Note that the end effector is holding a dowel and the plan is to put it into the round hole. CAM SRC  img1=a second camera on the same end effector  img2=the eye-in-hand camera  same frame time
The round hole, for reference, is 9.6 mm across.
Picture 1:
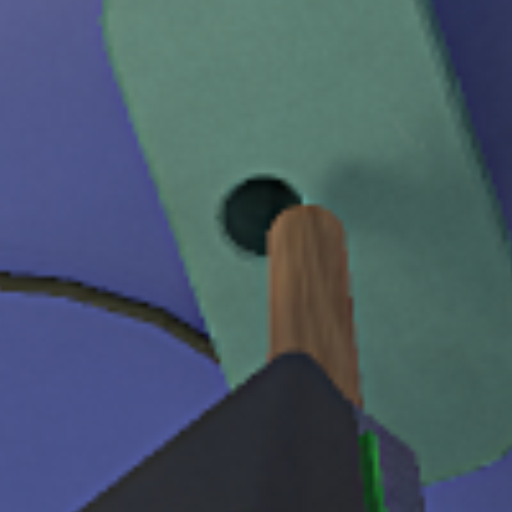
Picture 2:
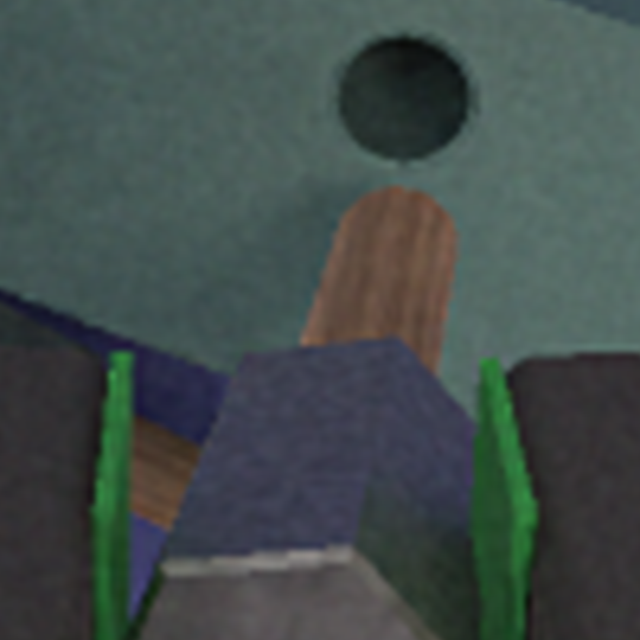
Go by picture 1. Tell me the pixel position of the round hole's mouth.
(263,219)
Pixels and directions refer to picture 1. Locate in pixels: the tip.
(307,240)
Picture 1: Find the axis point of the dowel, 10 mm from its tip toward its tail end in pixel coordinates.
(309,293)
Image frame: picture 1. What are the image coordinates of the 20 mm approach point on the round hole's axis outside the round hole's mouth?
(252,308)
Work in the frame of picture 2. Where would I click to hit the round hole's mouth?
(403,102)
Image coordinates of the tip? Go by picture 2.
(397,243)
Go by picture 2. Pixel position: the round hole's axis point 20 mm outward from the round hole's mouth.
(404,181)
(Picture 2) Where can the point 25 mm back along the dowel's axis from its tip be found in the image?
(363,380)
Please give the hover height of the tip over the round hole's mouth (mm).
13.0
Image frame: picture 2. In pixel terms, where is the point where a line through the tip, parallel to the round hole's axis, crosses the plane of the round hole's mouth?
(397,187)
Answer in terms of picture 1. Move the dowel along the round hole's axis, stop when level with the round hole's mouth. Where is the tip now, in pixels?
(310,187)
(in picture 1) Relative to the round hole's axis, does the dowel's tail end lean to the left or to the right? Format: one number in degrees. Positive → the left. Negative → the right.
-3
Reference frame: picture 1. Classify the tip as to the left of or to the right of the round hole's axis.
Right
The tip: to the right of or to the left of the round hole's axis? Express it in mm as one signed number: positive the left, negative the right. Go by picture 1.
-4.9
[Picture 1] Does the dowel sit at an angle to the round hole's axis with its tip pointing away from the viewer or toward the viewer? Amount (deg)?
3 degrees toward
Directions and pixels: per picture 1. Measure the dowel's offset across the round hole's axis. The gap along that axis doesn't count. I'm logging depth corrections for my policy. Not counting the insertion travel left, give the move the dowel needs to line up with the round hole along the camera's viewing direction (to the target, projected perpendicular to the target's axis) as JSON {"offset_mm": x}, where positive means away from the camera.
{"offset_mm": 4.3}
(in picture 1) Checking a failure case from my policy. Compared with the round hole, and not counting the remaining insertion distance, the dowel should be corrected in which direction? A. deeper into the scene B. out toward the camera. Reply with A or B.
A
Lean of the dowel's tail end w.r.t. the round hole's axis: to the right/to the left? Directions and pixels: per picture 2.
Left
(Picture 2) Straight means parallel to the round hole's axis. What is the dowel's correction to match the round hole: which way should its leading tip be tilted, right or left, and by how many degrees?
Left, 4 degrees
